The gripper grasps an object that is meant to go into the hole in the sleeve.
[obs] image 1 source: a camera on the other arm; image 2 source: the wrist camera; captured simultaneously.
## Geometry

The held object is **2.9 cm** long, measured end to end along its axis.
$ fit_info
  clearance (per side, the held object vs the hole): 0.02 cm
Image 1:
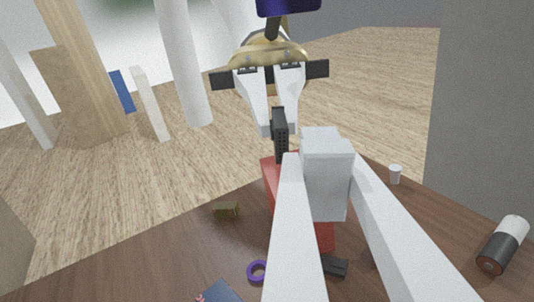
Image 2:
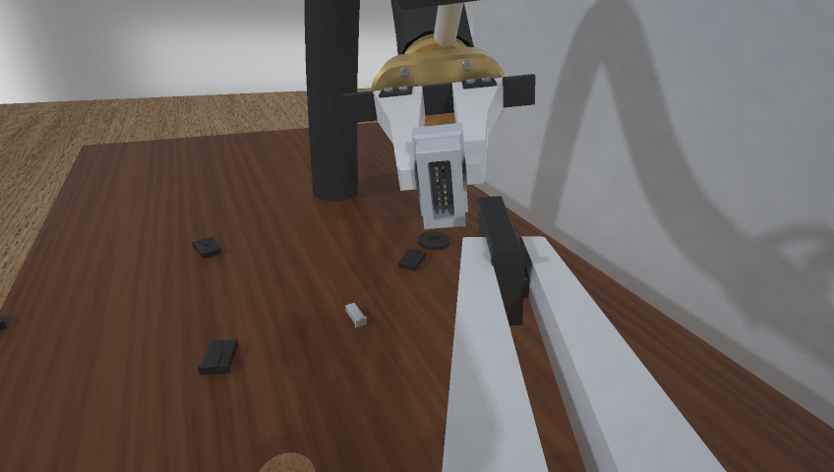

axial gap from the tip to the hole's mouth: 16 mm
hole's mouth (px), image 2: x=441, y=191
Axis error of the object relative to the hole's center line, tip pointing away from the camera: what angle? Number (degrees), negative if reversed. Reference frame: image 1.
-1
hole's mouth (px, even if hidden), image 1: x=315, y=154
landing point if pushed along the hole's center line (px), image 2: x=484, y=203
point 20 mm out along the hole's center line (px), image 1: x=308, y=133
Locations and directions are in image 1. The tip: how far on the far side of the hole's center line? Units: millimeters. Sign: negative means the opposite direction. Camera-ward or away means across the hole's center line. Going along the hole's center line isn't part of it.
2
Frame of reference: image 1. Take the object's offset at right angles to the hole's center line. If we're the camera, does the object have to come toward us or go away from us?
toward us
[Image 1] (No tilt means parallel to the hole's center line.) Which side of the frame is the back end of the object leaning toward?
Left
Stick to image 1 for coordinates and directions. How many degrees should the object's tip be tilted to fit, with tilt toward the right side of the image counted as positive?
-2°
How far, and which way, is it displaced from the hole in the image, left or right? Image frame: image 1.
13 mm left
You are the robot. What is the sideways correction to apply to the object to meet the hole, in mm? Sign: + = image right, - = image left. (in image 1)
+13 mm
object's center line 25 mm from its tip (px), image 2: x=505, y=280
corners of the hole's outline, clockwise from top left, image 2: x=427, y=162, x=450, y=160, x=455, y=218, x=433, y=220
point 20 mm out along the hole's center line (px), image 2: x=442, y=220
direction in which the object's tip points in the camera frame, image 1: [0.04, 0.46, -0.89]
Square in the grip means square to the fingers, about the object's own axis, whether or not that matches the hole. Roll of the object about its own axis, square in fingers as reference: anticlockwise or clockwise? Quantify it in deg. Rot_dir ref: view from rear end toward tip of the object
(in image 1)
anticlockwise, 4°
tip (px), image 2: x=489, y=227
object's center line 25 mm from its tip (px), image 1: x=278, y=125
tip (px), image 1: x=282, y=147
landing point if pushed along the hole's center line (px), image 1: x=284, y=165
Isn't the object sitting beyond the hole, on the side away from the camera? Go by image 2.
Yes
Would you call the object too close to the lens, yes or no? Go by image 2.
No
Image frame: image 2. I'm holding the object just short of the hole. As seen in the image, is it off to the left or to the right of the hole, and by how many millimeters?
To the right, 12 mm
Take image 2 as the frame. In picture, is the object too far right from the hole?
Yes
